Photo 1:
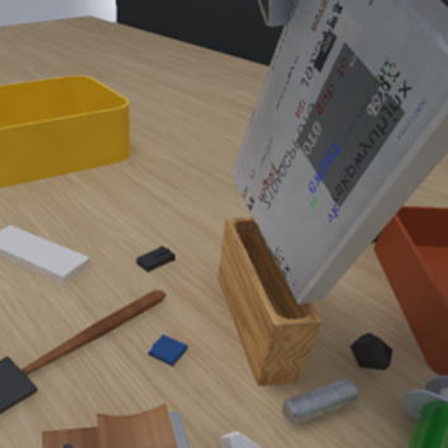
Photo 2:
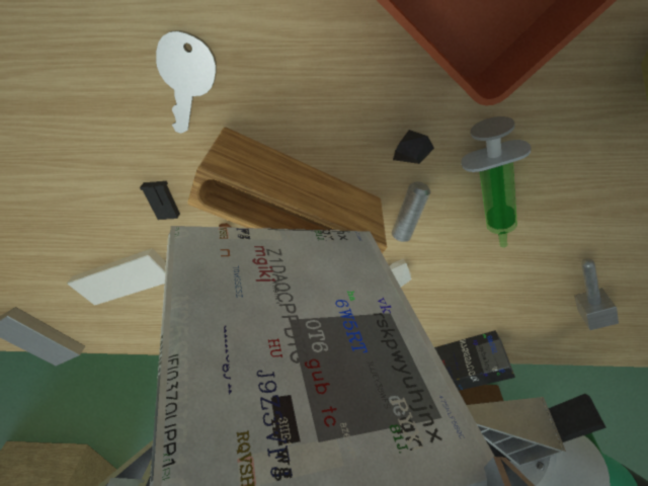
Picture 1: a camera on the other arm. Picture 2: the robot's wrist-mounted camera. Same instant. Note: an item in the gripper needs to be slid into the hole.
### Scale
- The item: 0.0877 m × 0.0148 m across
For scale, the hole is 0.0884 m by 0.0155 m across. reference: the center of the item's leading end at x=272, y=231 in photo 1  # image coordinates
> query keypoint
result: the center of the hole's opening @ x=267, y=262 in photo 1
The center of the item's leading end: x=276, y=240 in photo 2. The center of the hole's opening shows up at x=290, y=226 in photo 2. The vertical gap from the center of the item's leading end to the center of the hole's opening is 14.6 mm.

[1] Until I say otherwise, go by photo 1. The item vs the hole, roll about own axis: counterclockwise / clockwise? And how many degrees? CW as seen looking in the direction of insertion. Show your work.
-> Across its leading end, its midline runs from x=261, y=233 to x=283, y=230
Matched to the hole, that would run from x=260, y=231 to x=284, y=232
So it's rolled about 12° counterclockwise
Final answer: 12° counterclockwise
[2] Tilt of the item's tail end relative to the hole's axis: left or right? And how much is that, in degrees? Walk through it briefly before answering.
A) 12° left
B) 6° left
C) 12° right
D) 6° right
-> Leading end at x=272, y=231
50 mm back along its center line: x=319, y=145
If it were straight, that would be at x=296, y=127
The difference has a component of 26.3 px right
At about 2.5 px/mm, that's 26.3 / 2.5 = 10.5 mm
Its tail end leans asin(10.5 / 50) = 12° that way, so its leading end points left
Final answer: C
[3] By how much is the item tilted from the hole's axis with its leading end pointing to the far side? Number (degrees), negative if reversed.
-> +13
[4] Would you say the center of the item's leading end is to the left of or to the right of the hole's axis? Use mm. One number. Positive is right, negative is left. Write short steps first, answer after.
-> Leading end at x=272, y=231, hole at x=267, y=262
Gap along the axis ≈ 14.6 mm
Pushed straight in, it lands at x=266, y=256
Its miss has a component of 1.8 px left
Scale that way ≈ 1.96 px/mm
Offset = 1.8 / 1.96 = 0.9 mm
Final answer: -0.9
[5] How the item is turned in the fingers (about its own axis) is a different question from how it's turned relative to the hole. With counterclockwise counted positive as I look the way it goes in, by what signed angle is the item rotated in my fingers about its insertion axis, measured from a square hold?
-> -14°
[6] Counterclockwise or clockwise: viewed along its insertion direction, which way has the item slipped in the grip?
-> It has slipped clockwise in the grip.
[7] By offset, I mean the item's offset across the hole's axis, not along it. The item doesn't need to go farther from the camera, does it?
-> No, it doesn't.
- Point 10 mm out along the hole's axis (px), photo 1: x=271, y=245
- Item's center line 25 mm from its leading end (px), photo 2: x=287, y=281
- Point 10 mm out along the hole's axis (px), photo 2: x=288, y=240
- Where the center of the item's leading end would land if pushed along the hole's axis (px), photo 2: x=281, y=220
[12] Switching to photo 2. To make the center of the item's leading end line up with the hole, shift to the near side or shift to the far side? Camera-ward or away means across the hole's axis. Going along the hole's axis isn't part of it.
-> Far side
